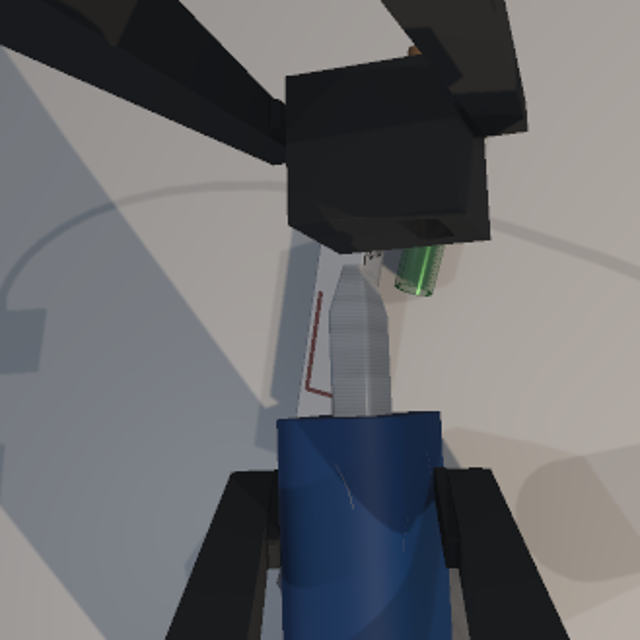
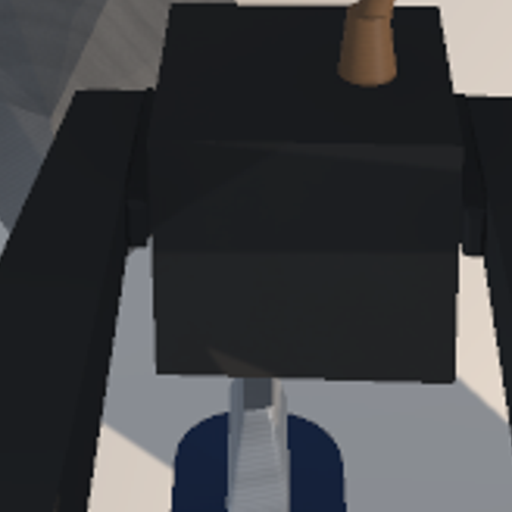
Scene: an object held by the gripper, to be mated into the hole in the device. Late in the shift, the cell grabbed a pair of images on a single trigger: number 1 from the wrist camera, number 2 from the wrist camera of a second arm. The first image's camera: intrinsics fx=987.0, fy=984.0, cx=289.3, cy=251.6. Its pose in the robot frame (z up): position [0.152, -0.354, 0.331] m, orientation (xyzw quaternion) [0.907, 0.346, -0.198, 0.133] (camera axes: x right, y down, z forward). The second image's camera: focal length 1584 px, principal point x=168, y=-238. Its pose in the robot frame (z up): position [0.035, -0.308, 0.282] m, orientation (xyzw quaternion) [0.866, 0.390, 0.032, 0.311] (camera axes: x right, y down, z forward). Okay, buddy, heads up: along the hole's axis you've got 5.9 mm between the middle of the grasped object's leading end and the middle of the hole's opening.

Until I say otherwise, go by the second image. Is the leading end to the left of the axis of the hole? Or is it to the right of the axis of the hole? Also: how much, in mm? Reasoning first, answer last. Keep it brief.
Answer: Leading end at x=258, y=381, hole at x=364, y=294
Gap along the axis ≈ 5.9 mm
Pushed straight in, it lands at x=257, y=328
Its miss has a component of 106.6 px to the left
Scale that way ≈ 10.89 px/mm
Offset = 106.6 / 10.89 = 9.8 mm
Final answer: 9.8 mm left
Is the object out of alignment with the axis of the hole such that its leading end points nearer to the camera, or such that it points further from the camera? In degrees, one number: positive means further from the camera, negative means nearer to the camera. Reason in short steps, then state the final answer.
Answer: Leading end at x=258, y=381
10 mm back along its center line: x=258, y=464
If it were straight, that would be at x=259, y=469
The difference has a component of 4.5 px further from the camera
At about 7.84 px/mm, that's 4.5 / 7.84 = 0.6 mm
Its rear end leans asin(0.6 / 10) = 3° that way, so its leading end points nearer to the camera
Final answer: -3
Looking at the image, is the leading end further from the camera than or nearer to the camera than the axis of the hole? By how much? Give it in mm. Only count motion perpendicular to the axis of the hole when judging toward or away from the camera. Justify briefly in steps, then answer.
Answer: The second image: leading end at x=258, y=381, hole at x=364, y=294
The first image: leading end at x=358, y=266, hole at x=428, y=229
Let g be the gap along the axis, d the offset away from the second image's camera, and s the offset to the right in the second image
s ≈ -9.8 mm
In the second image it looks 8.1 mm out along the axis: 0.8 g - 0.6 d - 0.02 s = 8.1
In the first image it looks 5.1 mm out along the axis: 0.98 g + 0.21 d - 0.05 s = 5.1
Solving: g = 5.9 mm, d = -5.4 mm
Final answer: 5.4 mm nearer
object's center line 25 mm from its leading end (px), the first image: x=365, y=435
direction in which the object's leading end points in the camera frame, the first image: [-0.03, -0.99, 0.15]
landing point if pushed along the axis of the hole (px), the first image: x=357, y=228
